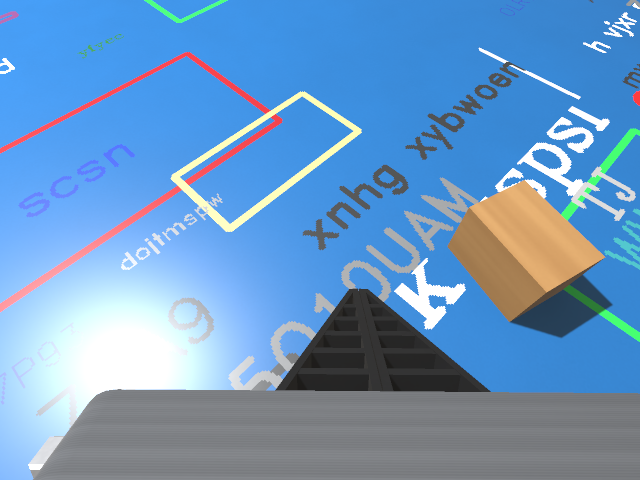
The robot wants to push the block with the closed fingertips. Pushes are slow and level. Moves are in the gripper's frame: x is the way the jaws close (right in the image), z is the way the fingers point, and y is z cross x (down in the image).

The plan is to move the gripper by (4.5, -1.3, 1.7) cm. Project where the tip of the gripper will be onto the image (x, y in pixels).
(501, 241)

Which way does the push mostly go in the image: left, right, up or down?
right

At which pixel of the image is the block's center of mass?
(516, 251)

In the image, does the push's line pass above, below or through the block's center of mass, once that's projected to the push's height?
Above it

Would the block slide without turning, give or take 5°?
No

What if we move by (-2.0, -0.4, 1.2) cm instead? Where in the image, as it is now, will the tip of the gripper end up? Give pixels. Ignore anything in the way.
(288, 274)

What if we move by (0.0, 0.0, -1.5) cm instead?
(362, 342)

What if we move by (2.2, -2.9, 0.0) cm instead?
(452, 209)

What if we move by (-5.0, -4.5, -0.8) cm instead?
(136, 146)

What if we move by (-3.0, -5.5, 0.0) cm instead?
(231, 96)
